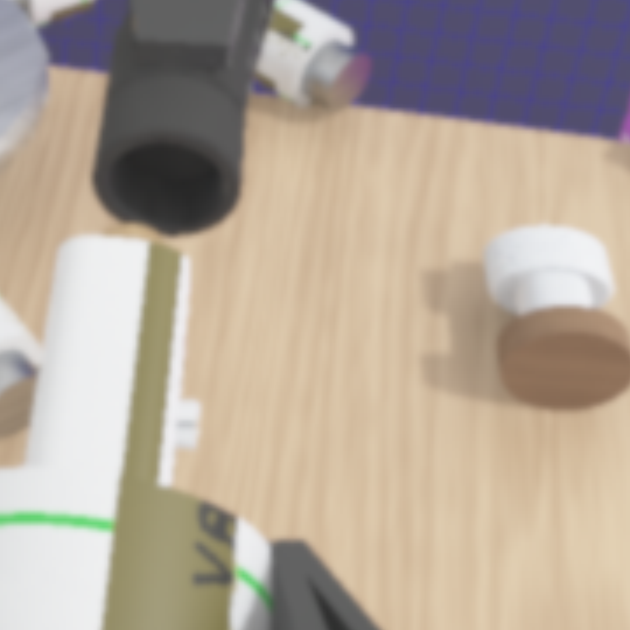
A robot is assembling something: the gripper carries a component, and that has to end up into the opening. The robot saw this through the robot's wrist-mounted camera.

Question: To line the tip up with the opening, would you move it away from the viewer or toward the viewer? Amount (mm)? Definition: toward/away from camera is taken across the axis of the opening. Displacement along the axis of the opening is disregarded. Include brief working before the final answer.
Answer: Tip at (132,242), opening at (165,186)
Gap along the axis ≈ 12.4 mm
Pushed straight in, it lands at (143,154)
Its miss has a component of 29.2 px toward the viewer
Scale that way ≈ 7.26 px/mm
Offset = 29.2 / 7.26 = 4.0 mm
=> 4.0 mm away

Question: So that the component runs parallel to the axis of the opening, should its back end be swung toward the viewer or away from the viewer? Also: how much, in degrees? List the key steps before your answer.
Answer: Tip at (132,242)
30 mm back along its center line: (94,541)
If it were straight, that would be at (96,506)
The difference has a component of 42.0 px away from the viewer
At about 7.06 px/mm, that's 42.0 / 7.06 = 5.9 mm
Its back end leans asin(5.9 / 30) = 11° that way, so its tip points toward the viewer
=> 11° toward
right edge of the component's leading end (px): (164,246)
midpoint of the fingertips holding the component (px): (77,598)
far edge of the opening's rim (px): (159,228)
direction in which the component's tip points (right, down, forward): [0.16, -0.80, 0.58]
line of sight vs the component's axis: 57°
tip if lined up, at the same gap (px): (155,275)
